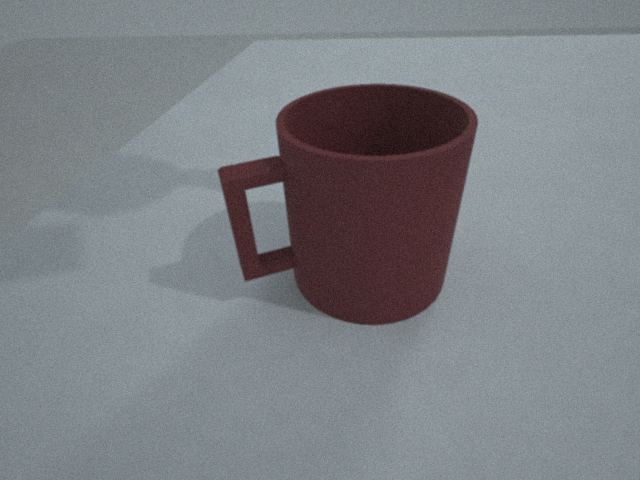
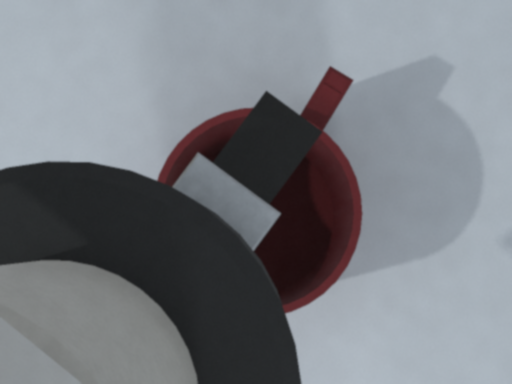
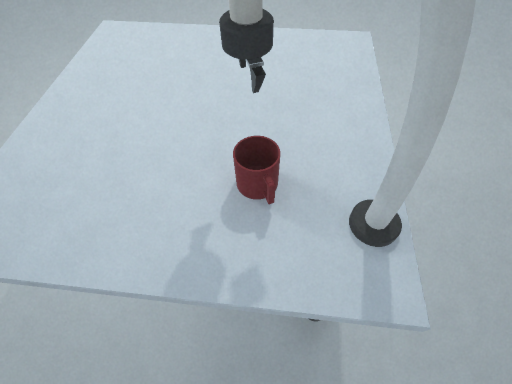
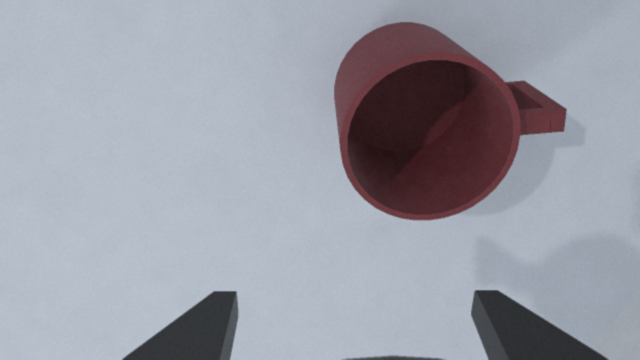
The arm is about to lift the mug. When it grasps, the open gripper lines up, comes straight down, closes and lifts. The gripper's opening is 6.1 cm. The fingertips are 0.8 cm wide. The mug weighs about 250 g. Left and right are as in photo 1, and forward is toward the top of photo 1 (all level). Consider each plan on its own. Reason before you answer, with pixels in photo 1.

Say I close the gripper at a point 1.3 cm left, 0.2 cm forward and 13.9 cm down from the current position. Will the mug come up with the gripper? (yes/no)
Open fingertips: (375, 147) and (490, 129)
Their height above the table: 7.4 cm
Way in: clear.
The fingers overlap it by 1.7 cm from their tips.
Width at the pads: 0.3 cm
Once gripped, the pads press on it head-on.
Weight: about 250 g
Center of mass: (359, 215), 4.7 cm horizontally from the middle of where it's gripped
The pads can hold that.
Answer: yes

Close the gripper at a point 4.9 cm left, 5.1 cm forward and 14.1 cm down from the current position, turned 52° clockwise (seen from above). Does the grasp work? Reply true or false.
Open fingertips: (312, 99) and (399, 118)
Their height above the table: 7.2 cm
Way in: a finger hits the mug at (400, 85).
Answer: false
